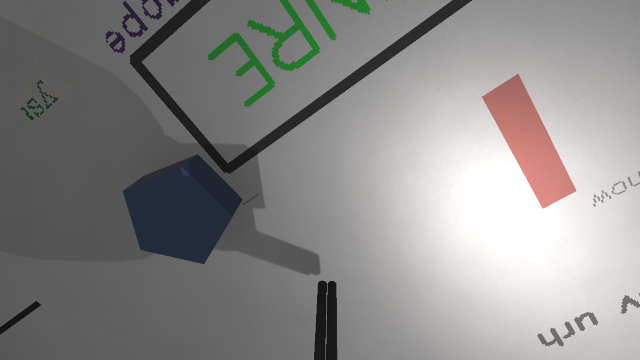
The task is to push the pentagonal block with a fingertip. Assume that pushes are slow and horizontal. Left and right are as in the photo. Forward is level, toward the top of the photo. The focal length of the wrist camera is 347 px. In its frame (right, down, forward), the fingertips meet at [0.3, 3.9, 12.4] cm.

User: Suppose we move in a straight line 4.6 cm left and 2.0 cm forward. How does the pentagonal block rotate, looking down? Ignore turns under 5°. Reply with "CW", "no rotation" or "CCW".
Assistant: CW
